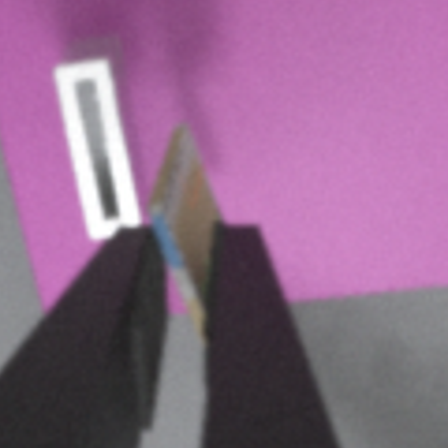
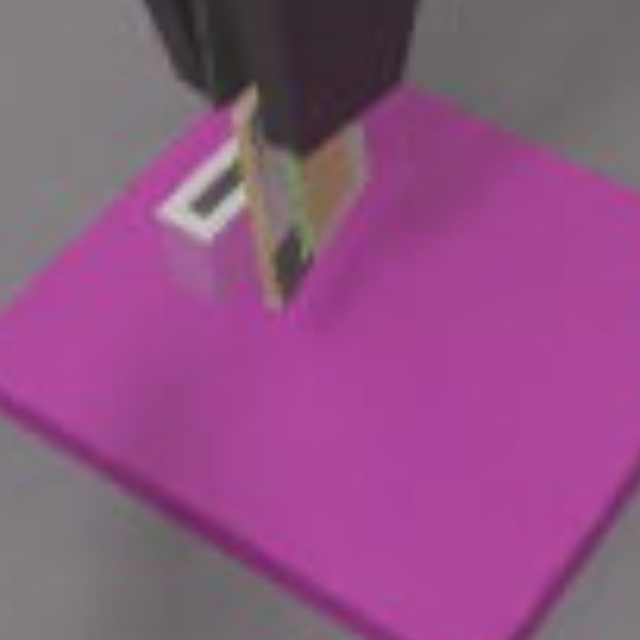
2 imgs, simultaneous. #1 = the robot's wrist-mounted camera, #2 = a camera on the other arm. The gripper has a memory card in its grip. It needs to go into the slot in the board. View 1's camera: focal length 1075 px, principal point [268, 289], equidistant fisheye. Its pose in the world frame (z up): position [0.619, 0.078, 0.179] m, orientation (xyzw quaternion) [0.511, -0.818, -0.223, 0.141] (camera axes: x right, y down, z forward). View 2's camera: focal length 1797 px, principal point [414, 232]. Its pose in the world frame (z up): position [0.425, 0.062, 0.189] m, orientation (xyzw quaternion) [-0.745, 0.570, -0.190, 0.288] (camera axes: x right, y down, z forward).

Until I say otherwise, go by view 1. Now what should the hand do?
Swing the memory card's back end 3° right, pivoting on its leading end. Twist it 11° clockwise, as seen from its back end. Shift the memory card 18.3 mm left and 1.7 mm closer to the camera. Then push it straight in.

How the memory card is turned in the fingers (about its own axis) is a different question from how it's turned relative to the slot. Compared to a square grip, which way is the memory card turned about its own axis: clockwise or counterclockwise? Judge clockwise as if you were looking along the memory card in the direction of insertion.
Counterclockwise
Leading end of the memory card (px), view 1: [205, 188]
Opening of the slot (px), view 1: [98, 153]
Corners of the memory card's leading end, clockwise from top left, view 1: [174, 124], [186, 121], [235, 249], [223, 252]
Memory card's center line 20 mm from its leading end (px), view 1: [192, 244]
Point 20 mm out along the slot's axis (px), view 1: [79, 207]
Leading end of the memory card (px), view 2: [319, 241]
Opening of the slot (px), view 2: [257, 149]
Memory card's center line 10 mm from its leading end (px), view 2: [311, 184]
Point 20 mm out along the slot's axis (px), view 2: [239, 37]
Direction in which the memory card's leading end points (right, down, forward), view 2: [0.06, 0.68, 0.73]
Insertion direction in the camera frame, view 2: [0.05, 0.65, 0.76]
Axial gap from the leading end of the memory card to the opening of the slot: 0.6 mm
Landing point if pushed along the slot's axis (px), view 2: [320, 243]
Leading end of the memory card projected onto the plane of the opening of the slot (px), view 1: [205, 187]

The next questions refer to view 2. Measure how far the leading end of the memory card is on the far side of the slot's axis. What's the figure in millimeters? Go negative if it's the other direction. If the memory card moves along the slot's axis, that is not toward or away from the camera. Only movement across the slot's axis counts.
-17.4

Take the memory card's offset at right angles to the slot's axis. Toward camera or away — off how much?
17.4 mm toward the camera.
